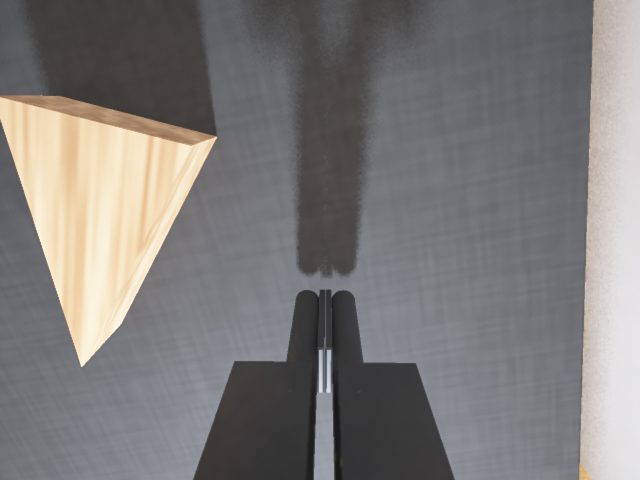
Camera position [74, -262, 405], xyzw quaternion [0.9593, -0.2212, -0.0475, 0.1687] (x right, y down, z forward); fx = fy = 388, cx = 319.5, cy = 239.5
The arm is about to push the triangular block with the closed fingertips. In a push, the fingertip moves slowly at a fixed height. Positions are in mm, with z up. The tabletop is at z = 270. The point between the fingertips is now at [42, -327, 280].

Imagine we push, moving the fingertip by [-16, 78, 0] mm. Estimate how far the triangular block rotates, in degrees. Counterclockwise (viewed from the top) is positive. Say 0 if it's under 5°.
30

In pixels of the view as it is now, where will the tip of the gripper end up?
[170, 130]
